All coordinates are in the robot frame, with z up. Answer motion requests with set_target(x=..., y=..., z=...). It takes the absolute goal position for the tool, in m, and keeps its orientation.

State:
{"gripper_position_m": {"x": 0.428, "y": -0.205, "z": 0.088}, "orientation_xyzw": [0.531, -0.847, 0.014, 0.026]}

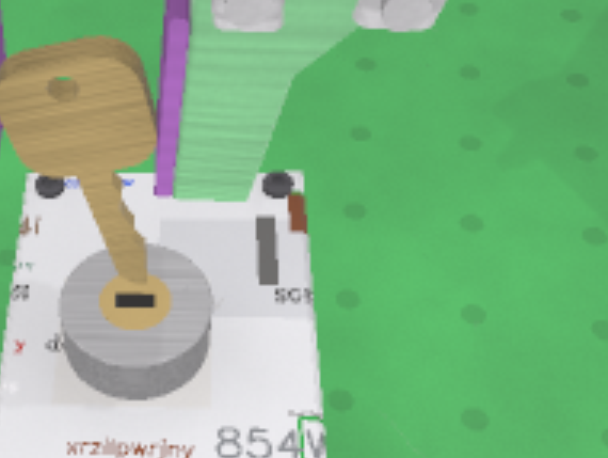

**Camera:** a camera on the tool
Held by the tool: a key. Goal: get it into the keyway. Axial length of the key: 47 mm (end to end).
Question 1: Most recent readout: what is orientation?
[0.531, -0.847, 0.014, 0.026]
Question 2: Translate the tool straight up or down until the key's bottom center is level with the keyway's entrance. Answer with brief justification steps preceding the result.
Now at {"x": 0.428, "y": -0.205, "z": 0.088}
Move by {"x": 0.000, "y": 0.000, "z": -0.004}
x: 0.428 + 0.000 = 0.428
y: -0.205 + 0.000 = -0.205
z: 0.088 - 0.004 = 0.084
=> set_target(x=0.428, y=-0.205, z=0.084)
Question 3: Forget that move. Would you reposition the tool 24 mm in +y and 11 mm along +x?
set_target(x=0.439, y=-0.181, z=0.088)
